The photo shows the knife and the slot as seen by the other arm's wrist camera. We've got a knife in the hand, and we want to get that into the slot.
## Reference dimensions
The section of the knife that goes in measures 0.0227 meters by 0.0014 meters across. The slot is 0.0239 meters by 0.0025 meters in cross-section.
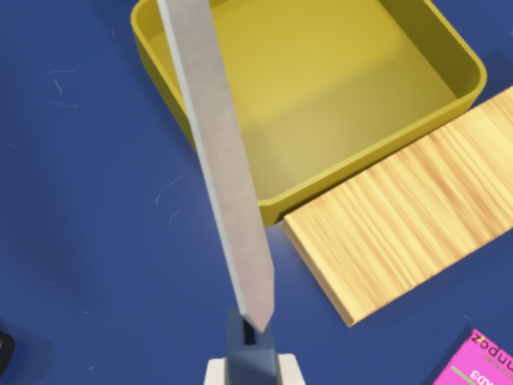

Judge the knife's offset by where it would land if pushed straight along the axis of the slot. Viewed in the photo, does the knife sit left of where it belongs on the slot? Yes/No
No
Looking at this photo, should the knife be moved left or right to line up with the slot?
It should be moved left.
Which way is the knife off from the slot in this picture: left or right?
right
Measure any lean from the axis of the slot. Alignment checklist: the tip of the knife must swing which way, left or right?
left
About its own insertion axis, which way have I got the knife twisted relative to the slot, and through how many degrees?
Clockwise, through 19 degrees.
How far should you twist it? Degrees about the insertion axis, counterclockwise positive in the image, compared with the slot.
+19
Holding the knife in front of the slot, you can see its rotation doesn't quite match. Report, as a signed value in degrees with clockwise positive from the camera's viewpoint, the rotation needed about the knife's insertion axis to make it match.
-19 degrees
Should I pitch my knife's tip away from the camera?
No.
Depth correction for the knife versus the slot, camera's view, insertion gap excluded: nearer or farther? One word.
farther
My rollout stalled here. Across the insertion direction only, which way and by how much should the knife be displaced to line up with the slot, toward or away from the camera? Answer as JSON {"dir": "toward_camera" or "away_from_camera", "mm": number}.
{"dir": "away_from_camera", "mm": 6}
